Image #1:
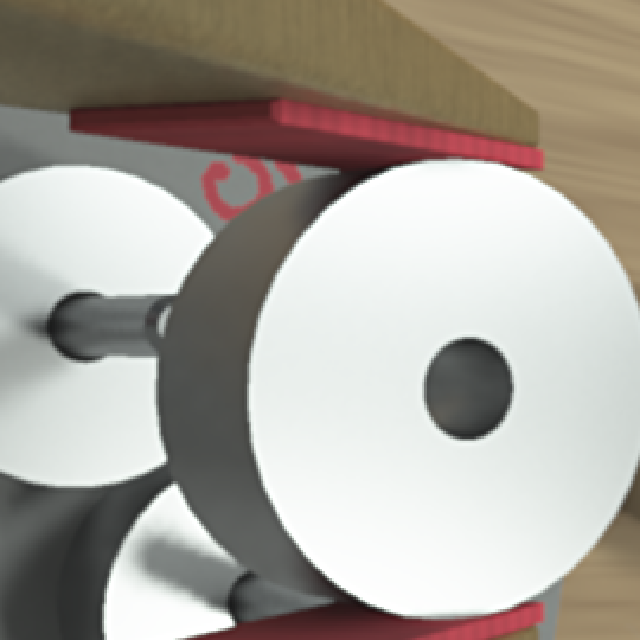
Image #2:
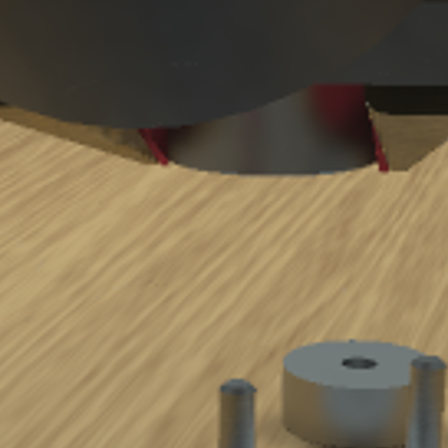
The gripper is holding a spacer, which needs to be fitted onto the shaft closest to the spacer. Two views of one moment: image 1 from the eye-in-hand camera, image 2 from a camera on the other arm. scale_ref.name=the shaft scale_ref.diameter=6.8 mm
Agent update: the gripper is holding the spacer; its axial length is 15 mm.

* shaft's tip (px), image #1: [181, 325]
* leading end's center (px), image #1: [367, 385]
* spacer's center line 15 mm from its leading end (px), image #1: [466, 388]
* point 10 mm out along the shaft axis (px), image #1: [223, 325]
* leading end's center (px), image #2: [272, 157]
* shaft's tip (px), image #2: [237, 383]
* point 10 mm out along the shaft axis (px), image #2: [239, 331]
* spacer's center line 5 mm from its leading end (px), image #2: [273, 128]
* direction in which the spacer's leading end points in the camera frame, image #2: [0.02, 0.94, 0.34]
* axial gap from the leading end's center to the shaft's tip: 42.4 mm
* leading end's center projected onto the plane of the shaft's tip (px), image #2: [265, 387]
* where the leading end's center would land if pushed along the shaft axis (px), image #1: [164, 376]
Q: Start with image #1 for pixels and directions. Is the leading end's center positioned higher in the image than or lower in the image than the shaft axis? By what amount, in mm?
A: lower, 5.3 mm
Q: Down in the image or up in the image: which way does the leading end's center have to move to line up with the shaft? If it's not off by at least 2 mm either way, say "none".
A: up
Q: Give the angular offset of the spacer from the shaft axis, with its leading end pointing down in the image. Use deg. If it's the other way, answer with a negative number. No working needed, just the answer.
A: 0
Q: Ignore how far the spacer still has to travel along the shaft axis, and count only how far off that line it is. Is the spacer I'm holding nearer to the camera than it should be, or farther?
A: It's nearer than it should be.
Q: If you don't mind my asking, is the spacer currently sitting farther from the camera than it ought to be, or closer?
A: closer
